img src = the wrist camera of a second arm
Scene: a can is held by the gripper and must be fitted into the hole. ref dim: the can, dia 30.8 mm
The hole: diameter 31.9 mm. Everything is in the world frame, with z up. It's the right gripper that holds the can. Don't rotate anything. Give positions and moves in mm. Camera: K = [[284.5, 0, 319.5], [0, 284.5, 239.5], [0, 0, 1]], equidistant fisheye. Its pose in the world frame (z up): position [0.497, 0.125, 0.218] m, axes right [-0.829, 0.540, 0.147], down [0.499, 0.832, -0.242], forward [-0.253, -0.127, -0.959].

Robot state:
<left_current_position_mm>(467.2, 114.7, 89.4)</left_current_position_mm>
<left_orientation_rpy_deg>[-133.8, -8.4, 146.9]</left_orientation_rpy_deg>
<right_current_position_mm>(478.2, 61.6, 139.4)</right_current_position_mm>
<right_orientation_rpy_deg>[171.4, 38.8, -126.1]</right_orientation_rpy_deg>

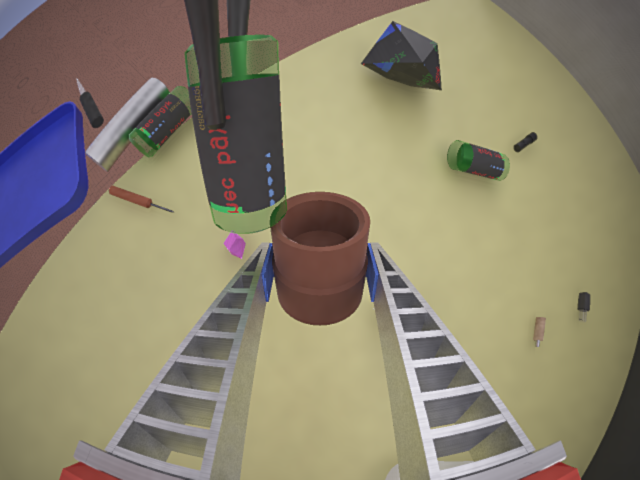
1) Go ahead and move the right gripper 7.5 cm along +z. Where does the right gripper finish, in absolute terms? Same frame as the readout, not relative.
(478.2, 61.6, 214.4)
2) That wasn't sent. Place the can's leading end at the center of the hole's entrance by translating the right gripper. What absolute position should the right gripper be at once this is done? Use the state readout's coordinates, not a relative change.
(455.1, 77.8, 143.2)
